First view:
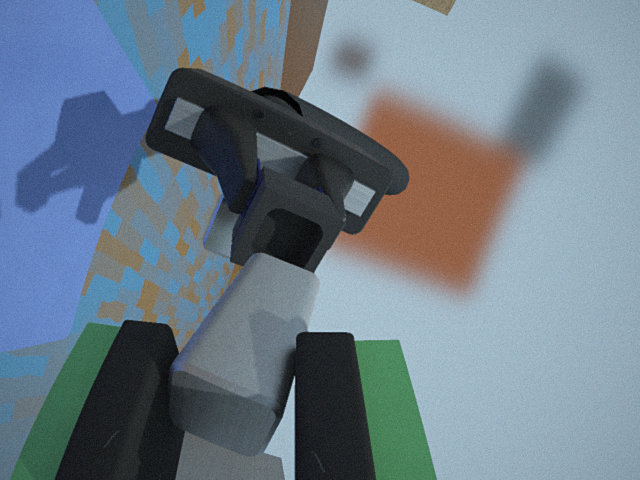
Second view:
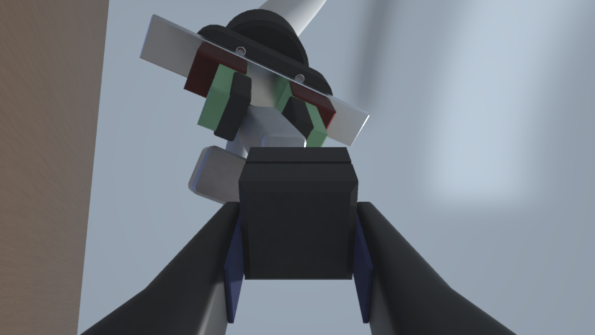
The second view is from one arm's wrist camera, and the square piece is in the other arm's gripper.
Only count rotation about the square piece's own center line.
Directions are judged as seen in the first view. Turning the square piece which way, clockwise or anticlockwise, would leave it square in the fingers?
anticlockwise
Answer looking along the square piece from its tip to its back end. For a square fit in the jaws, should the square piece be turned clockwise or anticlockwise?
clockwise
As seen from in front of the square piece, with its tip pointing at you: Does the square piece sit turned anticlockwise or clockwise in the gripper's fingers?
anticlockwise
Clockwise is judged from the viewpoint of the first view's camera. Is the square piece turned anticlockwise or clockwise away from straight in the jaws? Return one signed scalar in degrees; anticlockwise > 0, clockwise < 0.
-17
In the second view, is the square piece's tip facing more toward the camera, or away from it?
toward
